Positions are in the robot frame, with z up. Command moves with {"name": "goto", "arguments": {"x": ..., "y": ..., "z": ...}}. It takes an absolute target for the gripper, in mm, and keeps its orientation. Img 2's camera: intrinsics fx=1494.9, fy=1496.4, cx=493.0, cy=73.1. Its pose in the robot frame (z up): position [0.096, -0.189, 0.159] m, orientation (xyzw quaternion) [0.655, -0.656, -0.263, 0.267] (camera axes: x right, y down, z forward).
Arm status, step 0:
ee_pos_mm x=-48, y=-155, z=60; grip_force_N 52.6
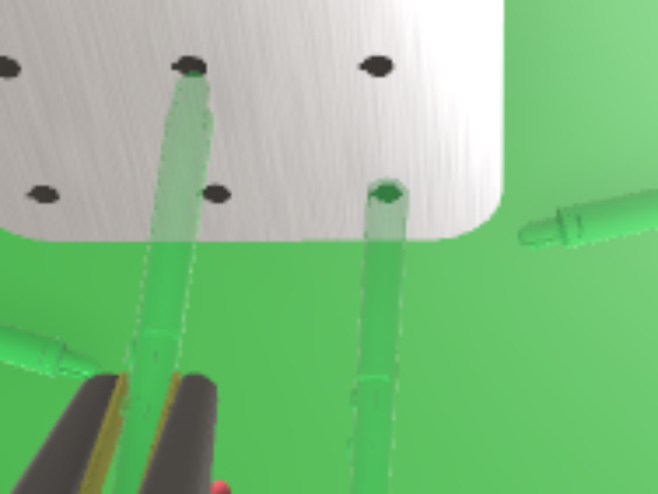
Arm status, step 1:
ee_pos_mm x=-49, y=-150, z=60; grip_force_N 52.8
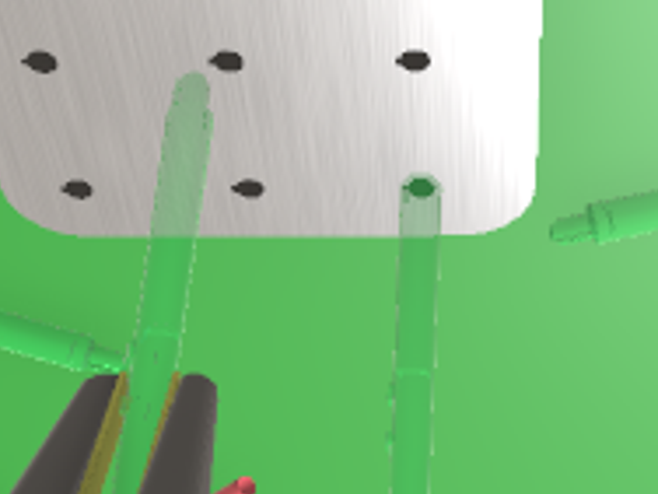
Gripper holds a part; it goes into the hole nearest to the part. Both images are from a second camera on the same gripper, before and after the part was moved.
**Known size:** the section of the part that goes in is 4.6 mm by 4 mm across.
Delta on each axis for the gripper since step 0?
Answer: x=-1, y=5, z=0
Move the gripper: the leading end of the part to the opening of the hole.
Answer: {"name": "goto", "arguments": {"x": -49, "y": -154, "z": 57}}
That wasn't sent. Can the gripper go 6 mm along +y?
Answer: {"name": "goto", "arguments": {"x": -49, "y": -144, "z": 60}}
